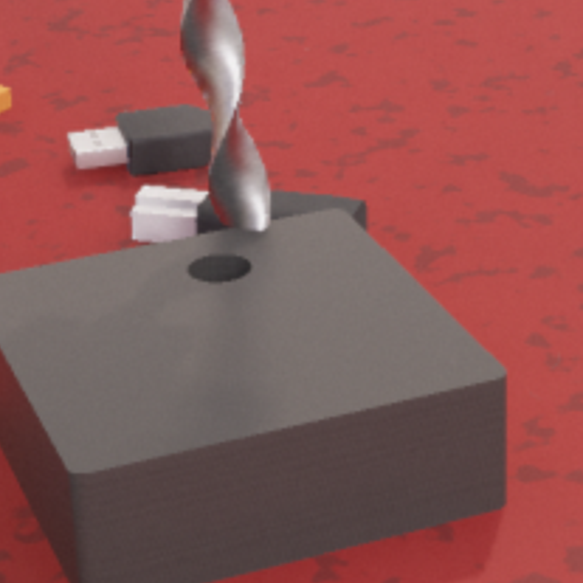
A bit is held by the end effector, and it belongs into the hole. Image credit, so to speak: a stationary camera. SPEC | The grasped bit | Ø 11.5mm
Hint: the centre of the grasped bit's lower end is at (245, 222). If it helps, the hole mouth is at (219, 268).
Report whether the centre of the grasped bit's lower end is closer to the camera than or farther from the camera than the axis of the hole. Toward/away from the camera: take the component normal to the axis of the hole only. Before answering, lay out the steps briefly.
Bottom at (245, 222), hole at (219, 268)
Gap along the axis ≈ 0.8 mm
Pushed straight in, it lands at (245, 226)
Its miss has a component of 40.1 px farther from the camera
Scale that way ≈ 2.31 px/mm
Offset = 40.1 / 2.31 = 17.4 mm
=> Farther

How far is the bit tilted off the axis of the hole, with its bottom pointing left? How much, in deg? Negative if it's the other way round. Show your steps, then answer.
Bottom at (245, 222)
30 mm back along its center line: (217, 74)
If it were straight, that would be at (237, 73)
The difference has a component of 19.8 px left
At about 5.47 px/mm, that's 19.8 / 5.47 = 3.6 mm
Its top leans asin(3.6 / 30) = 7° that way, so its bottom points right
=> -7
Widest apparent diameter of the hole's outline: 65 px
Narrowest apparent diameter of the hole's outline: 28 px
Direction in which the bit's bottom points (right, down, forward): [0.16, 0.91, 0.39]
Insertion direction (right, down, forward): [0.03, 0.91, 0.41]
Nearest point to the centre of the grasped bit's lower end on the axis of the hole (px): (219, 264)
